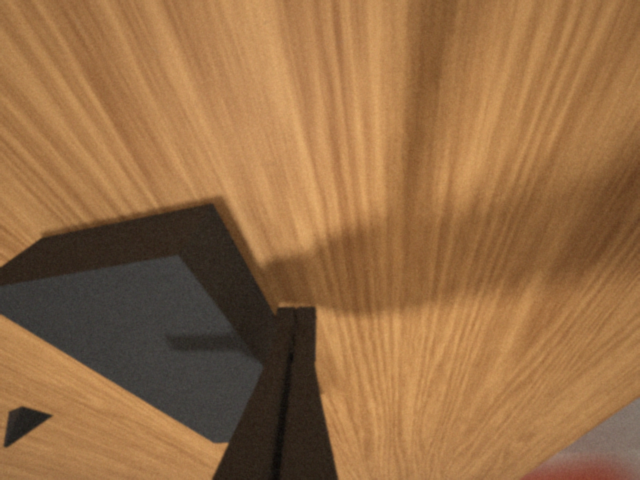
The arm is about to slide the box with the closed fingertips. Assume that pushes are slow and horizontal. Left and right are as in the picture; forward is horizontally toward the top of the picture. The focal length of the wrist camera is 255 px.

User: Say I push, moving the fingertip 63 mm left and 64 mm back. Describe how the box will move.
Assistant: It slides along with almost no turn.

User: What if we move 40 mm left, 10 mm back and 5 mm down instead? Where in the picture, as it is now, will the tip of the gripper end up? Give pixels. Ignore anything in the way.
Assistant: (228, 314)
